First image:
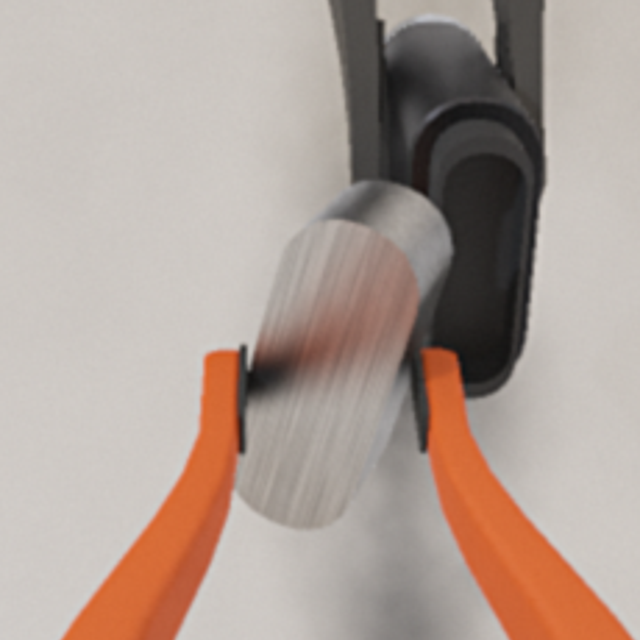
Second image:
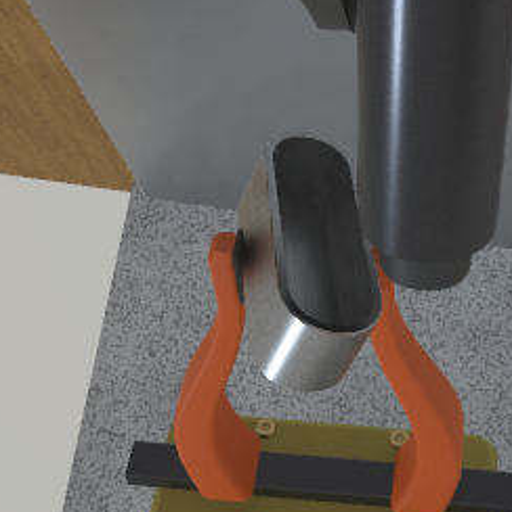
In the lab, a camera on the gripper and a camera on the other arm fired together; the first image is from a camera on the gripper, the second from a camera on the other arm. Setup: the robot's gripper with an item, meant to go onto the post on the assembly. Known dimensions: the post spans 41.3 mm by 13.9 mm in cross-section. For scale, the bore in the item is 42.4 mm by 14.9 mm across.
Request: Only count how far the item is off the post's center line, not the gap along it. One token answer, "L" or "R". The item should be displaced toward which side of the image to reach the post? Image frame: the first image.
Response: R

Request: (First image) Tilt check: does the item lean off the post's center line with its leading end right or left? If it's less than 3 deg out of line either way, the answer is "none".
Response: Right

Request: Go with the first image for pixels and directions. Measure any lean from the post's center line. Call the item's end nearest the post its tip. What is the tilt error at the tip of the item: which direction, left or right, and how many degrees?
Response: Right, 20.2°

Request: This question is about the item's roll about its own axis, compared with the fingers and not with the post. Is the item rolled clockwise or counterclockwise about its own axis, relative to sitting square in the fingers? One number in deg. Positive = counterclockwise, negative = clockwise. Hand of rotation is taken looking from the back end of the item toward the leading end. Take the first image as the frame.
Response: -15.1

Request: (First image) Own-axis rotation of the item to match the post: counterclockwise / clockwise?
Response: Counterclockwise

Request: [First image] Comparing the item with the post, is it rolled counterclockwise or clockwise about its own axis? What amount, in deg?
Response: 14.0 deg clockwise
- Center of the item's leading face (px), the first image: (356, 333)
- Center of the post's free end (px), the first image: (478, 272)
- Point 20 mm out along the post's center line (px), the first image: (499, 329)
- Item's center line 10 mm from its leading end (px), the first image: (333, 363)
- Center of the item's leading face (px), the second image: (321, 224)
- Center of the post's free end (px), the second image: (429, 195)
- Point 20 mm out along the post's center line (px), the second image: (425, 279)
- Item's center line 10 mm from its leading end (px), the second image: (302, 260)
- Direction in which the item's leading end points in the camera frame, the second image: [0.37, -0.69, -0.62]
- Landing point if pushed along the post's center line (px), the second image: (319, 171)
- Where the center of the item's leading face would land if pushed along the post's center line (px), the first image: (351, 298)

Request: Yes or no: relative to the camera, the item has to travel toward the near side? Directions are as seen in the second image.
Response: Yes

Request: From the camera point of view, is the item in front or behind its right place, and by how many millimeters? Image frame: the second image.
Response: Behind, 5.8 mm
